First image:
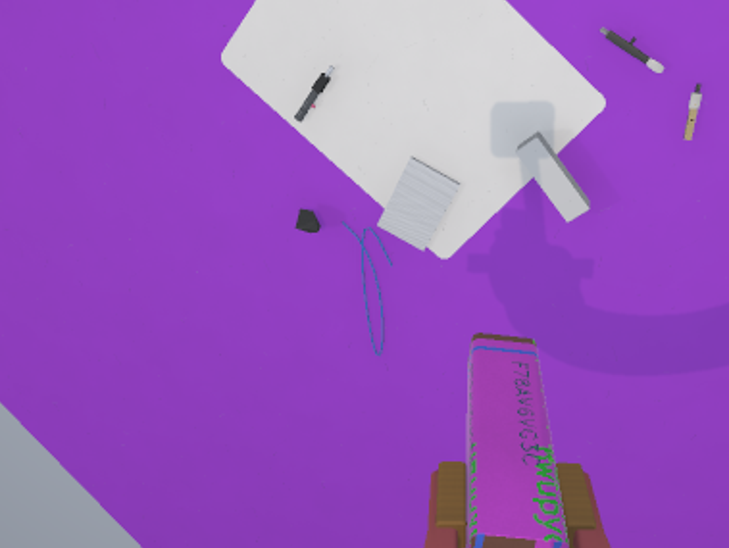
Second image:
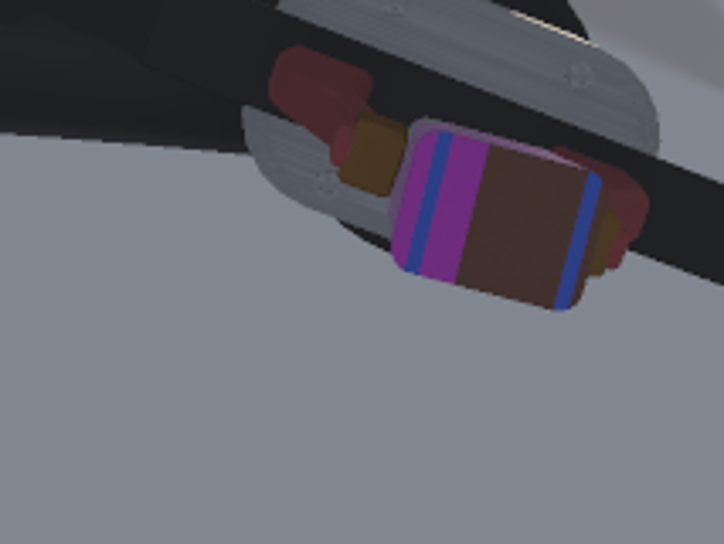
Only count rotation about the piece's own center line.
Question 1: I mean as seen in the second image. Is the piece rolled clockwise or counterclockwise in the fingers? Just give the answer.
counterclockwise
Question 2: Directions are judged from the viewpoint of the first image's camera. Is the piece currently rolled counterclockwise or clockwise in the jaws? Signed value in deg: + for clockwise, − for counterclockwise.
6
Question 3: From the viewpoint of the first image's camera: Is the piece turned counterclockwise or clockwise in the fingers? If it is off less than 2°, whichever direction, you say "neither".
clockwise
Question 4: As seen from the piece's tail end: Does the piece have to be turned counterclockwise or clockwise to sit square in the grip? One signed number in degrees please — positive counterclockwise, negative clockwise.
6
